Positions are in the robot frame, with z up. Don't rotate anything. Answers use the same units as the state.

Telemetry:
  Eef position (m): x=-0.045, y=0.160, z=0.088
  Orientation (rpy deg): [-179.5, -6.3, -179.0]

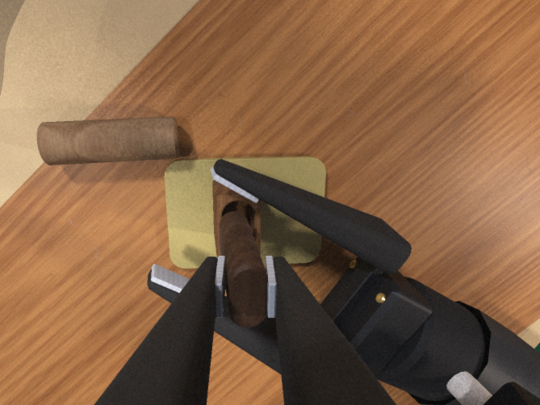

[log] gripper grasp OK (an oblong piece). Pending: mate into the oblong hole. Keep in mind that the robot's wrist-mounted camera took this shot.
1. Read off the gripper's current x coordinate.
-0.045 m

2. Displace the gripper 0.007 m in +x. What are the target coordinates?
x=-0.038, y=0.160, z=0.088
